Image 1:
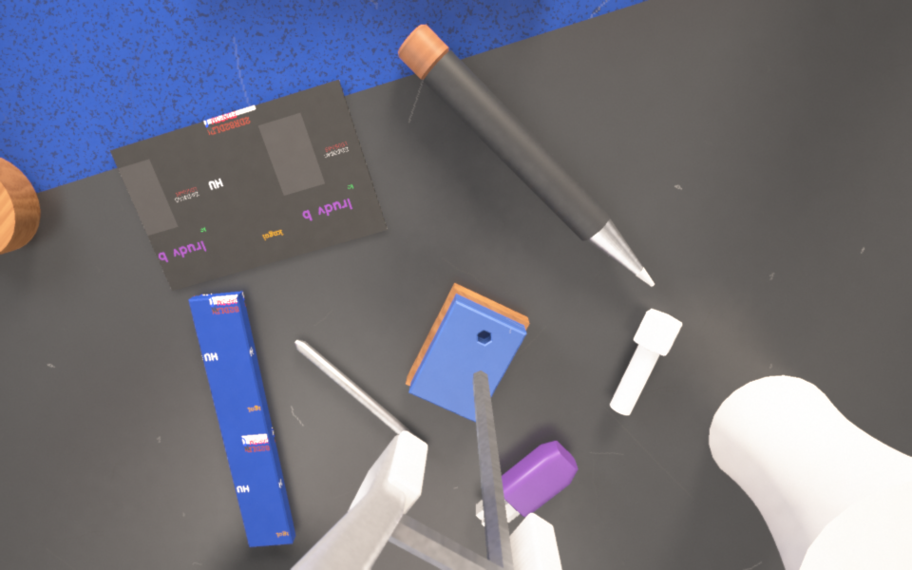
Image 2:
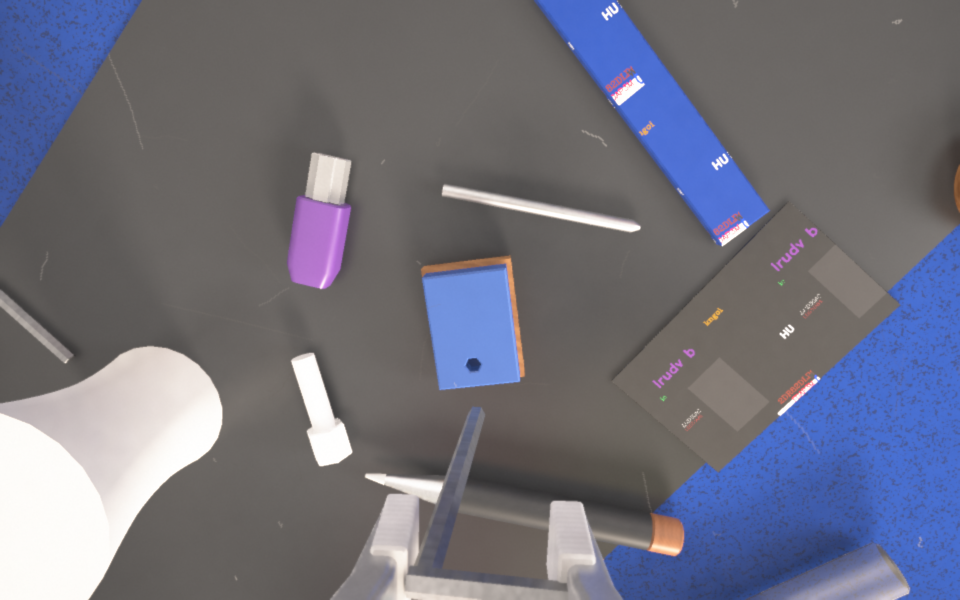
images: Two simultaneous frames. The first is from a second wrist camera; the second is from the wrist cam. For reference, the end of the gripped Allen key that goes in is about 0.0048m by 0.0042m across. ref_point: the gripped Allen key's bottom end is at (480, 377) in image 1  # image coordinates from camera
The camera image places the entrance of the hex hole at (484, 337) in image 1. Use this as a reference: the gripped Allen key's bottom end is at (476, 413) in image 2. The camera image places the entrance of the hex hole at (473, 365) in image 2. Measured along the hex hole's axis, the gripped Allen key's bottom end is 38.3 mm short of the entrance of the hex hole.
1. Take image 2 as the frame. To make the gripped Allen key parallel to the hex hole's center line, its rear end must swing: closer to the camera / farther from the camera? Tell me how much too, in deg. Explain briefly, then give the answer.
Leading end at (476, 413)
50 mm back along its center line: (446, 507)
If it were straight, that would be at (459, 516)
The difference has a component of 5.2 px closer to the camera
At about 4.49 px/mm, that's 5.2 / 4.49 = 1.2 mm
Its rear end leans asin(1.2 / 50) = 1° that way, so its leading end points farther from the camera
Final answer: farther, 1°
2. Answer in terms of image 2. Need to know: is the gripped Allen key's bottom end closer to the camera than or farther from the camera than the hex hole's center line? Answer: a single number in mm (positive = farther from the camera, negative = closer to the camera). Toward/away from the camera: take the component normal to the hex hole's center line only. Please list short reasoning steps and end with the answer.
Image 2: leading end at (476, 413), hex hole at (473, 365)
Image 1: leading end at (480, 377), hex hole at (484, 337)
Let g be the gap along the axis, d the offset away from image 2's camera, and s the offset to the right in image 2
s ≈ 4.0 mm
In image 2 it looks 12.9 mm out along the axis: 0.33 g + 0.94 d - 0.03 s = 12.9
In image 1 it looks 11.2 mm out along the axis: 0.37 g - 0.6 d - 0.71 s = 11.2
Solving: g = 38.5 mm, d = 0.3 mm
Final answer: 0.3
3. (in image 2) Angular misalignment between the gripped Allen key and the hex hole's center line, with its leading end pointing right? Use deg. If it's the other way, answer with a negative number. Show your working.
Leading end at (476, 413)
50 mm back along its center line: (446, 507)
If it were straight, that would be at (459, 516)
The difference has a component of 14.4 px left
At about 5.04 px/mm, that's 14.4 / 5.04 = 2.9 mm
Its rear end leans asin(2.9 / 50) = 3° that way, so its leading end points right
Final answer: 3
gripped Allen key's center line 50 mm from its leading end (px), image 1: (492, 493)
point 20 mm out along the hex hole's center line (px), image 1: (486, 360)
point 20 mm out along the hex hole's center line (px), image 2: (468, 386)
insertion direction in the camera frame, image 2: [0.06, -0.22, 0.97]
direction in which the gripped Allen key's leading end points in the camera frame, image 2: [0.11, -0.19, 0.98]
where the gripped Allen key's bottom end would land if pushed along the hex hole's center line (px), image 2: (484, 368)
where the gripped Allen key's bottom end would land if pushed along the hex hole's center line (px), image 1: (476, 330)
